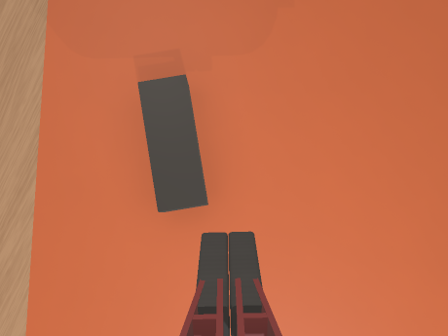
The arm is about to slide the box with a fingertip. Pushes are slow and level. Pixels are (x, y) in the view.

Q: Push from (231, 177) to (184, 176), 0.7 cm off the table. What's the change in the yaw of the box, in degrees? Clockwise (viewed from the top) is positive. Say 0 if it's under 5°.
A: 24
